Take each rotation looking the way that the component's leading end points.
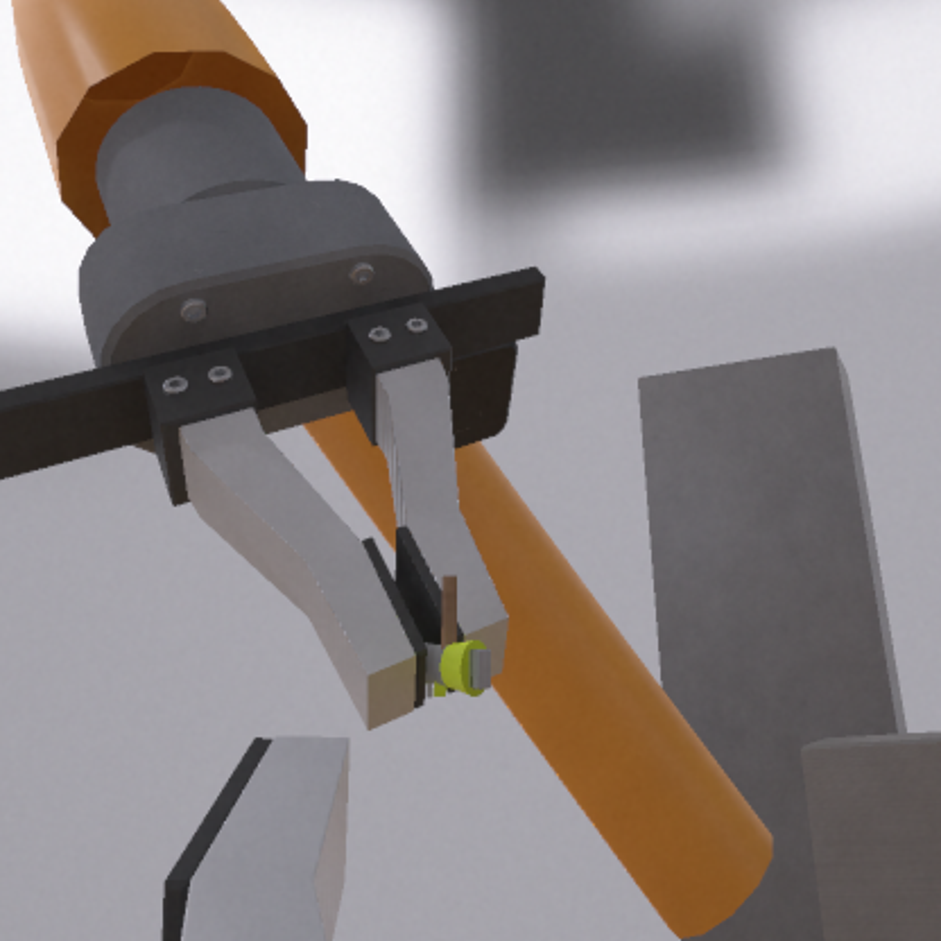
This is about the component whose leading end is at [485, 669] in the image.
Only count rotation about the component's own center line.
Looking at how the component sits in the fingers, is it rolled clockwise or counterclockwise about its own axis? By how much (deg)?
19° counterclockwise

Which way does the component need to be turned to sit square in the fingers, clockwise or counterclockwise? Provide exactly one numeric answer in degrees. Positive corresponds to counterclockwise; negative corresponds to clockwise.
-19
